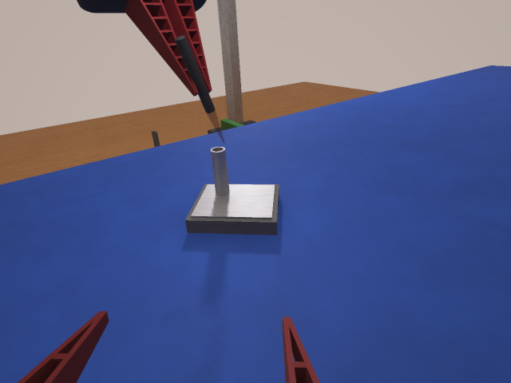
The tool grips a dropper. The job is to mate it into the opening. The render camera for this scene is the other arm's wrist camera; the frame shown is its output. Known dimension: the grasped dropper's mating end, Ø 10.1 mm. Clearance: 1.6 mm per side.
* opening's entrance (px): x=217, y=149
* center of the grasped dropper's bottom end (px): x=224, y=142
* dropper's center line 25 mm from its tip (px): x=216, y=123
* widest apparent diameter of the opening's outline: 12 px
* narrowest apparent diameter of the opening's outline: 4 px
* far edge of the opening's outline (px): x=217, y=147
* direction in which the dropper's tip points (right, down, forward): [0.28, 0.71, 0.64]
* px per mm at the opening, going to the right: 0.9
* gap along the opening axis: 7.2 mm
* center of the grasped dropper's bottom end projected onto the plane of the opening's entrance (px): x=224, y=148
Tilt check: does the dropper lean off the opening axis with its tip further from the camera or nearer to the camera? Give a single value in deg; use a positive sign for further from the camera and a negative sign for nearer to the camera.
11.4
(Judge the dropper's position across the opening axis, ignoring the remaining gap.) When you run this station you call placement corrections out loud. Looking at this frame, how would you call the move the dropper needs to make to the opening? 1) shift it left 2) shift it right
1
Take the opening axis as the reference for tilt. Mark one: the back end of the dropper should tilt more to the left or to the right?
right
